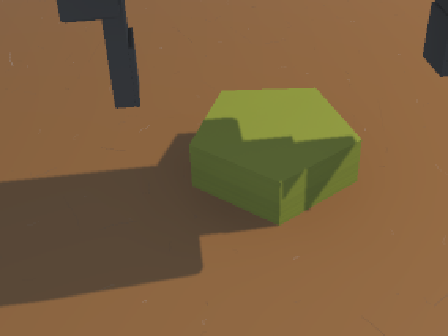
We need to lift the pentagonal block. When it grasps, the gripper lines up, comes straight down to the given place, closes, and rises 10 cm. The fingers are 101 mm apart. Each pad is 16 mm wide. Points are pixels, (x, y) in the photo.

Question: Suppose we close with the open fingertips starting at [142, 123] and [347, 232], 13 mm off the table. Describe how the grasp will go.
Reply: It's held firmly, and lifts cleanly.
